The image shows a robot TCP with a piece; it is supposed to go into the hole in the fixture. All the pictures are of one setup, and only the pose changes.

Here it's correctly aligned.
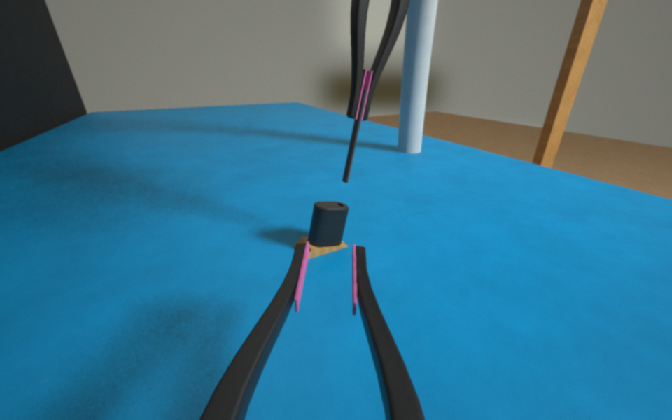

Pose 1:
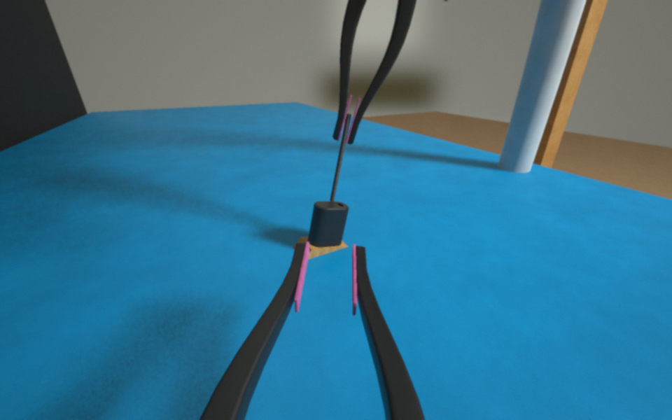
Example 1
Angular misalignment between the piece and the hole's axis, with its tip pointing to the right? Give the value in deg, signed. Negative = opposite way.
0

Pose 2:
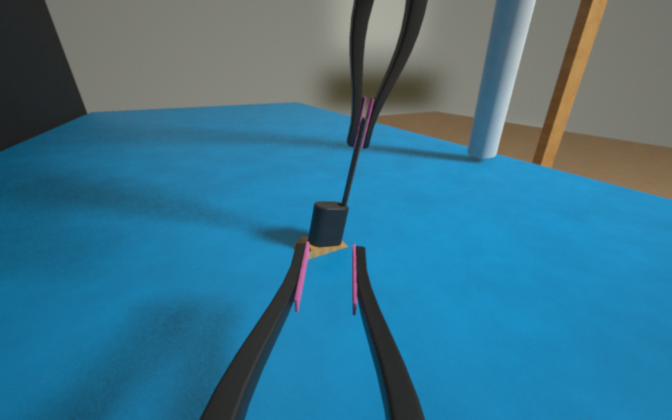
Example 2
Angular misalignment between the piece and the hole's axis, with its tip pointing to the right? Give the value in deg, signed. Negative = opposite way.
-1

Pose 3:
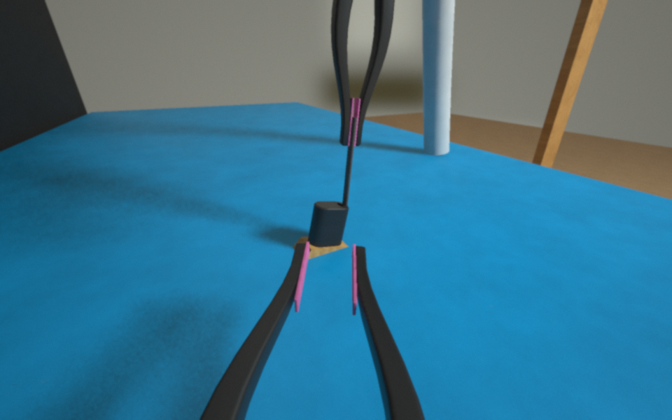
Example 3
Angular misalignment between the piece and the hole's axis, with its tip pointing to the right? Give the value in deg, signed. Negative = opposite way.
6

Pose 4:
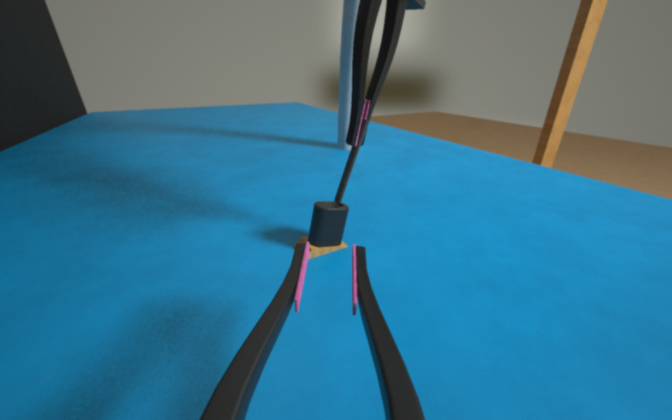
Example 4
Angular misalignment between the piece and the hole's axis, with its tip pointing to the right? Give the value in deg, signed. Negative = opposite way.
-7

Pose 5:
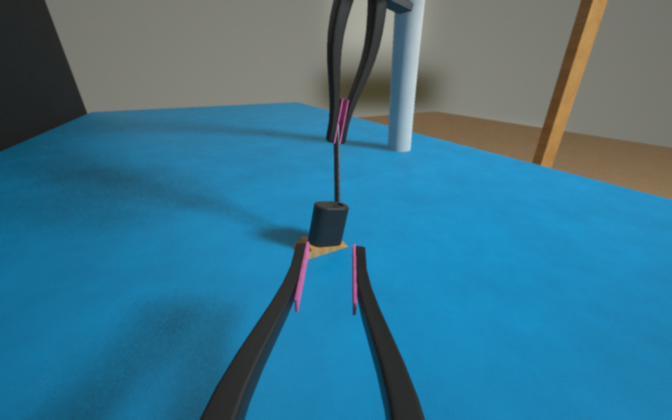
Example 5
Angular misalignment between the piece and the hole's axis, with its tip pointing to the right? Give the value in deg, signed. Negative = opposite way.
12

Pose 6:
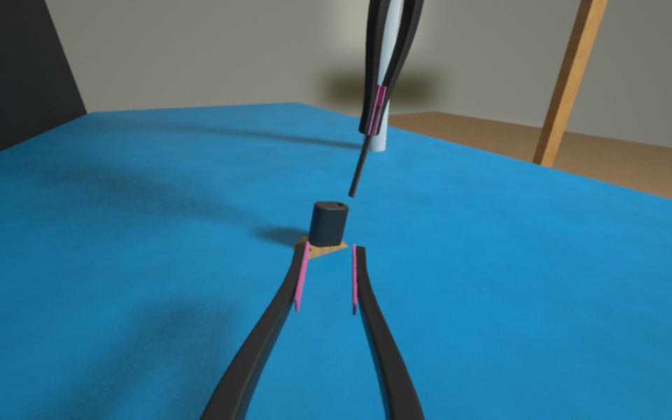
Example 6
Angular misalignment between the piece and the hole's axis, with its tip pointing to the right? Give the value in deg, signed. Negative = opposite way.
-4

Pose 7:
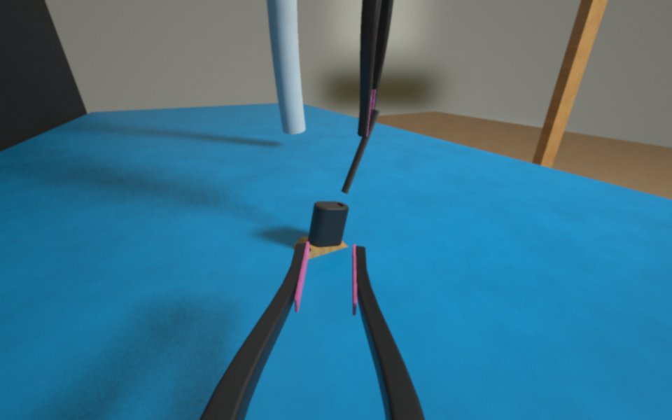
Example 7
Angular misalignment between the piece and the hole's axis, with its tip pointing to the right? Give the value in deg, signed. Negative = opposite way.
-9
